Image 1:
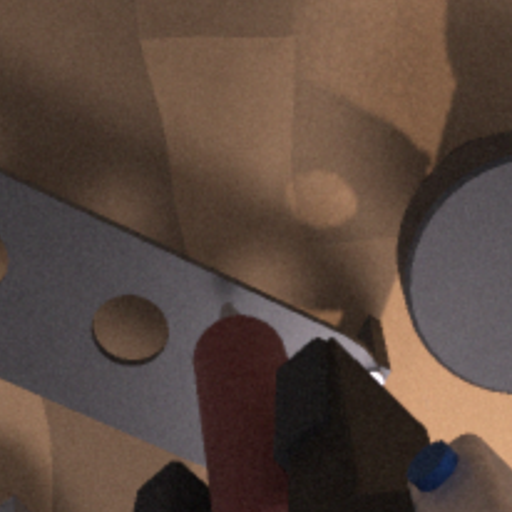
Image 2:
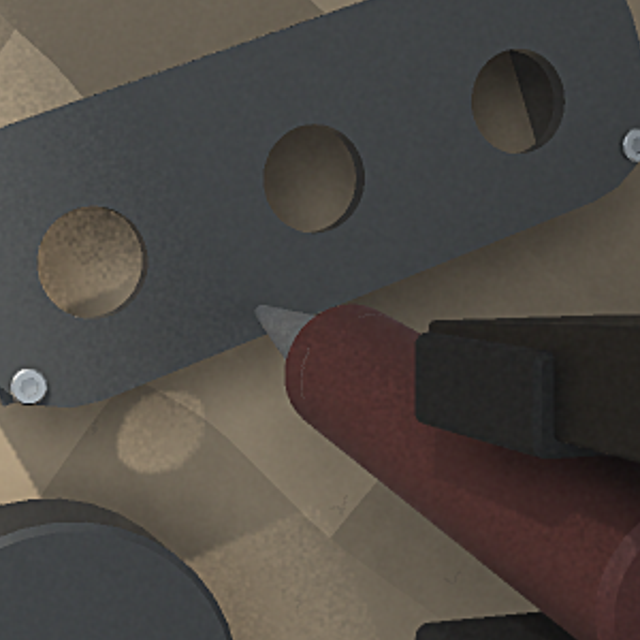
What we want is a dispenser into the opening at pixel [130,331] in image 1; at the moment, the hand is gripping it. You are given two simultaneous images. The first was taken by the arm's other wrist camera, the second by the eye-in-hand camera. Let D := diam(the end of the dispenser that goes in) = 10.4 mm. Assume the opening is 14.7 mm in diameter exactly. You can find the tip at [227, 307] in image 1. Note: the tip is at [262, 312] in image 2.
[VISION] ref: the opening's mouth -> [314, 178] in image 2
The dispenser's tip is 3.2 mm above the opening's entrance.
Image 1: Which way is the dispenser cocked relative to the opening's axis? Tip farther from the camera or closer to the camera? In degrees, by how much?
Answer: 6.2° farther
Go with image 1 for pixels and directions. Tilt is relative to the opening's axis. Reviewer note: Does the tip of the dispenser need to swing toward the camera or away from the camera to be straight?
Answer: The tip needs to swing 6.2° toward the camera.
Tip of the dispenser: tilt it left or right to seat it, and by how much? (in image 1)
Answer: Right by 4.4°
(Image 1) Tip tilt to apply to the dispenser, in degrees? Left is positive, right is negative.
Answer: -4.4°
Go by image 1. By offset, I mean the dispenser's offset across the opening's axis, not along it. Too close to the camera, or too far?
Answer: Too close.
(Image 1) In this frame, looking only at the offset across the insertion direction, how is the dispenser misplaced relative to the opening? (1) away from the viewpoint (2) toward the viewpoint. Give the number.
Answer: 2
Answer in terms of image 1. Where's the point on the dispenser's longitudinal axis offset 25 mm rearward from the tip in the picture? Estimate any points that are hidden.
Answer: [237, 349]
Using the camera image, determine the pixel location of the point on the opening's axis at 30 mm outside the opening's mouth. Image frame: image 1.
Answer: [112, 400]
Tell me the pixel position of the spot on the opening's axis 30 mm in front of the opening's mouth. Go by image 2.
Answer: [405, 179]
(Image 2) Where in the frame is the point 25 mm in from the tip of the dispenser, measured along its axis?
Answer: [330, 358]
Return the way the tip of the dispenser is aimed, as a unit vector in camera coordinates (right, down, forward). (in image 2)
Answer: [-0.32, -0.22, 0.92]
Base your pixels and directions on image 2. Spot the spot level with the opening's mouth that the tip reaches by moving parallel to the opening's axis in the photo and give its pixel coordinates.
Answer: [254, 310]
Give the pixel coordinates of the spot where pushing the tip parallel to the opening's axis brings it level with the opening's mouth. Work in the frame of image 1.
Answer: [227, 301]
